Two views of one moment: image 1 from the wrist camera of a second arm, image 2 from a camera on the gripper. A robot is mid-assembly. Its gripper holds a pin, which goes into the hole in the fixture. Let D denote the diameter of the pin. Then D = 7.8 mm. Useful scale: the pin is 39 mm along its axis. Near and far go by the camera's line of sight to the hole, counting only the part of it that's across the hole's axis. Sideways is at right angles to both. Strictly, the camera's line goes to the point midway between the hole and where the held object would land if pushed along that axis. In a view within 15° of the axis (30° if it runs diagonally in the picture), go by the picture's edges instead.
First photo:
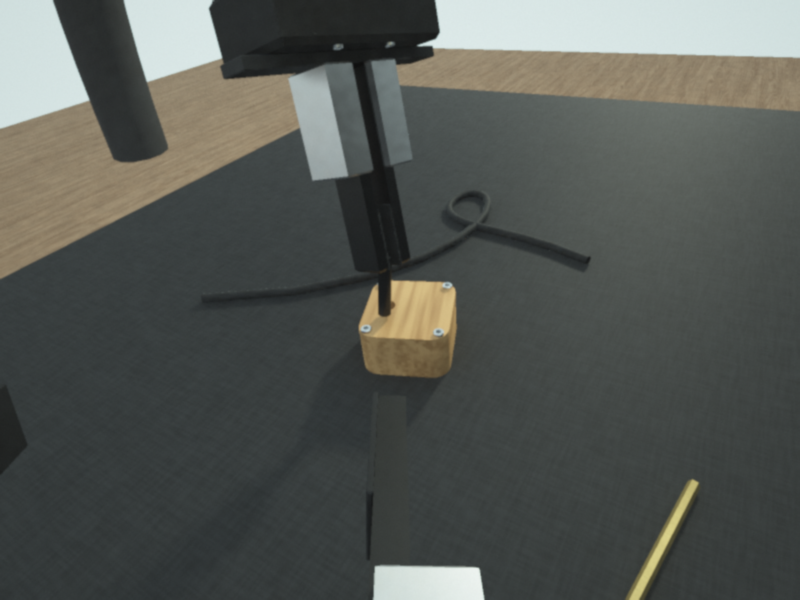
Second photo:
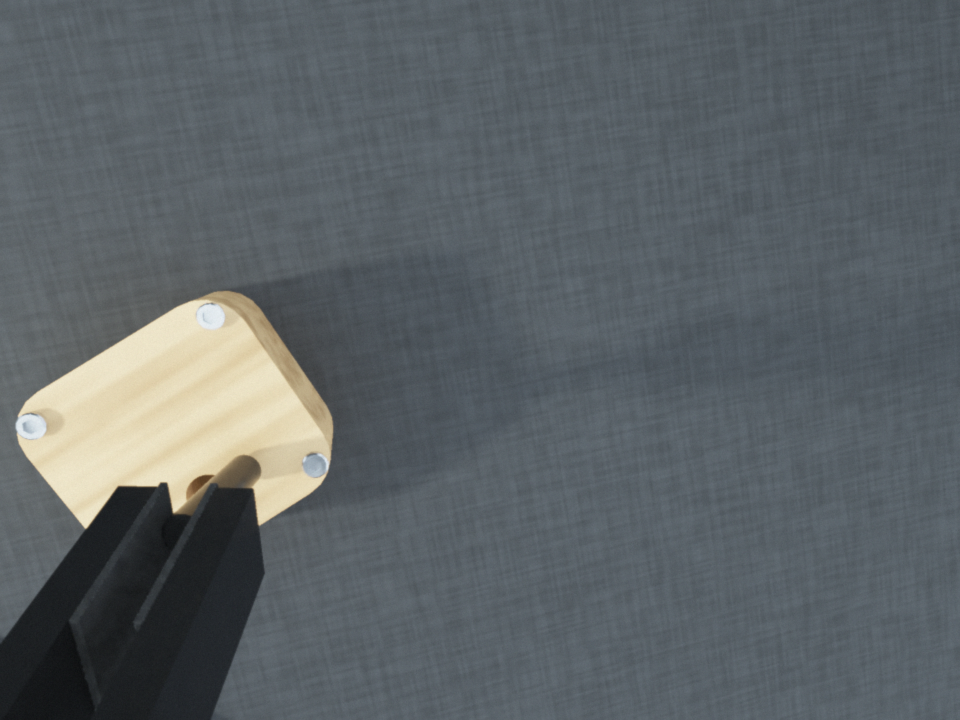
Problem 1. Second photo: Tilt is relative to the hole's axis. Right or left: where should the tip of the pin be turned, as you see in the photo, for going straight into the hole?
left

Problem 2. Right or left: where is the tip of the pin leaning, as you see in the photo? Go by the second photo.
right

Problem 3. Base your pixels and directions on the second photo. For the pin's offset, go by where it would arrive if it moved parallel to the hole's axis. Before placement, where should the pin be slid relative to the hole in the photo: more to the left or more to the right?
It should be slid more to the left.

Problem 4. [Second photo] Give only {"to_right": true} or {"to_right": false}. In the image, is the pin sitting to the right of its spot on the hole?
{"to_right": true}

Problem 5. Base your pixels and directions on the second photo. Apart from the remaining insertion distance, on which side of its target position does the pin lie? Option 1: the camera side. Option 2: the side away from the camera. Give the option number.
1

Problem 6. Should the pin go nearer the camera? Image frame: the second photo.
No
